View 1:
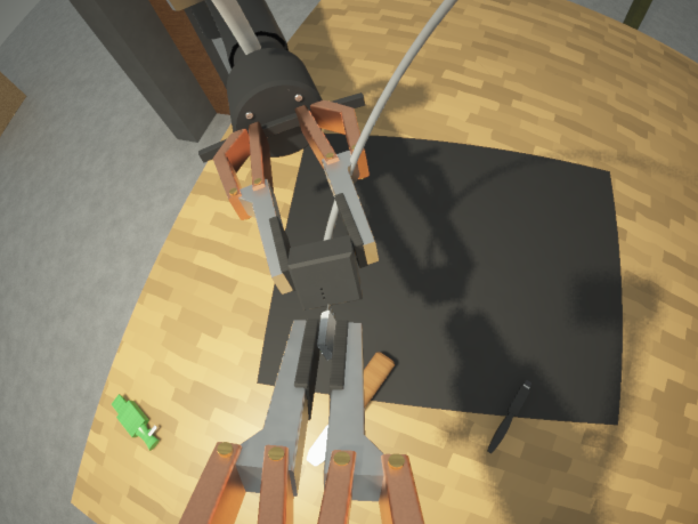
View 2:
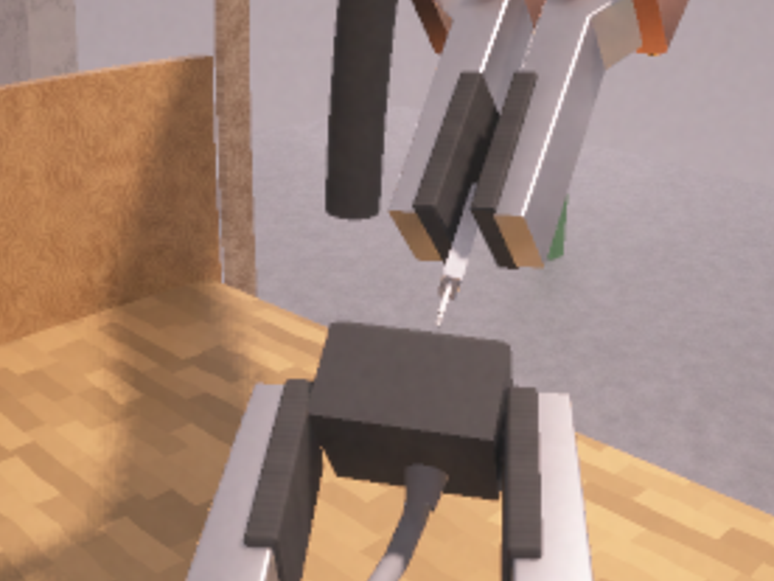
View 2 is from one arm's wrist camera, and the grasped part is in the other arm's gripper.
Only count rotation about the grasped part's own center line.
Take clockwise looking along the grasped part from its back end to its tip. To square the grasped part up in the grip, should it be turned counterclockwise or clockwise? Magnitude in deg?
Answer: Clockwise, 26 degrees
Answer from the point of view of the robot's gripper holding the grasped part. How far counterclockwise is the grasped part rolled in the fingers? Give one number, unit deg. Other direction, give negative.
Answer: 26
